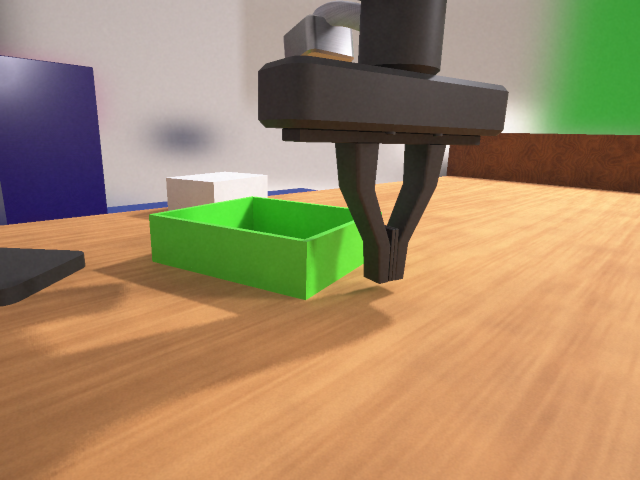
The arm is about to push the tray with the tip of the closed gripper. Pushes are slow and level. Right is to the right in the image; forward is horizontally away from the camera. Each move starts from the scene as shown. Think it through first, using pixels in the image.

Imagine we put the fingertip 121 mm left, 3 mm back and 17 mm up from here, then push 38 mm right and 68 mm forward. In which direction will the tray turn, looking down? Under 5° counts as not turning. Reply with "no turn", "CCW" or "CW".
Center of mass: [272, 243]
Path: [177, 246] to [260, 223]
Looking along the push, its line passes 12 mm left of the center of mass.
Pushing on the left turns it clockwise.
Answer: CW

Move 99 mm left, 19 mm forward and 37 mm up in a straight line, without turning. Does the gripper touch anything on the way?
Path of the gripper's tip: [383, 277] to [222, 205]
Height above the table: 7 mm to 45 mm
After 19 mm, a finger hits the tray at [329, 232].
Answer: Yes

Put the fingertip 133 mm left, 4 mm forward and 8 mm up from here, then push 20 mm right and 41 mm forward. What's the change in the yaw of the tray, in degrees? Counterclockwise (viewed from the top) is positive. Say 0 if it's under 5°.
Center of mass: [272, 243]
Path: [161, 257] to [212, 241]
Looking along the push, its line passes 30 mm left of the center of mass.
Pushing on the left turns it clockwise.
Answer: -16

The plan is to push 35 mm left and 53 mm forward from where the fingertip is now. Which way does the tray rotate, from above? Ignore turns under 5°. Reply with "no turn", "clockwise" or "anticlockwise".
Center of mass: [272, 243]
Path: [383, 277] to [324, 251]
Looking along the push, its line passes 29 mm right of the center of mass.
Pushing on the right turns it counterclockwise.
Answer: anticlockwise

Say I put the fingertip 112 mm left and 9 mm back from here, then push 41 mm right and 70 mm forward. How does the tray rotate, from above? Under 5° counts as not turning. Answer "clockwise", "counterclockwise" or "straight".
Center of mass: [272, 243]
Path: [191, 277] to [275, 247]
Looking along the push, its line passes 1 mm right of the center of mass.
That leaves almost no lever to turn it.
Answer: straight

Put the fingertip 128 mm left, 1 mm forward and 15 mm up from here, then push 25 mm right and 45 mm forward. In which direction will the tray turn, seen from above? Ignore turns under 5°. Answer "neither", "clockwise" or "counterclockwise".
Center of mass: [272, 243]
Path: [166, 246] to [227, 230]
Looking along the push, its line passes 20 mm left of the center of mass.
Pushing on the left turns it clockwise.
Answer: clockwise

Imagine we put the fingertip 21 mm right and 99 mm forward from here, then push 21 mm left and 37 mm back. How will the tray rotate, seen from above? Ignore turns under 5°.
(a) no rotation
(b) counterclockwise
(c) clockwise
Center of mass: [272, 243]
Path: [390, 238] to [370, 249]
Looking along the push, its line passes 62 mm left of the center of mass.
Pushing on the left turns it clockwise.
Answer: c

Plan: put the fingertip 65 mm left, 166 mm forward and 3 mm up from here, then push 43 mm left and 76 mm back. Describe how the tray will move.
Center of mass: [272, 243]
Path: [292, 216] to [233, 232]
Looking along the push, its line passes 46 mm right of the center of mass.
Pushing on the right turns it counterclockwise.
Answer: It slides, and turns counterclockwise by about 30° (seen from above).
